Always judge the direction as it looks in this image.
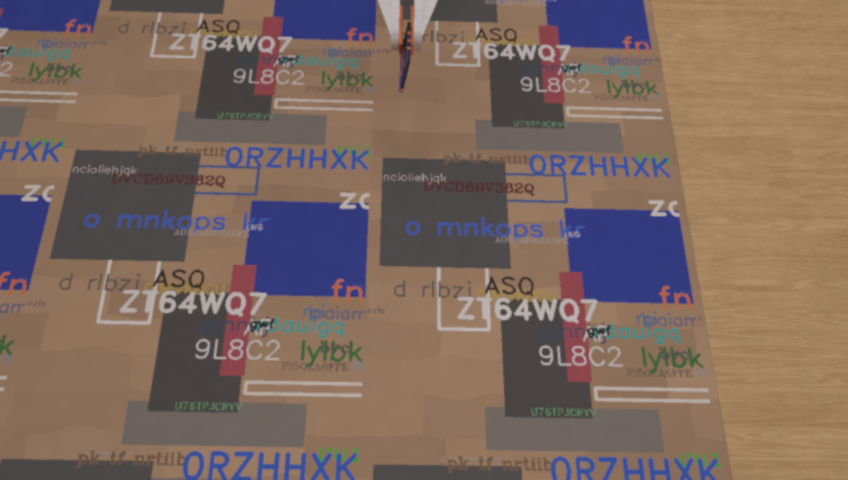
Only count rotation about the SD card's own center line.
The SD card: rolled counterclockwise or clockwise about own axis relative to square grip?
clockwise
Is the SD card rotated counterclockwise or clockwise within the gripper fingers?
clockwise
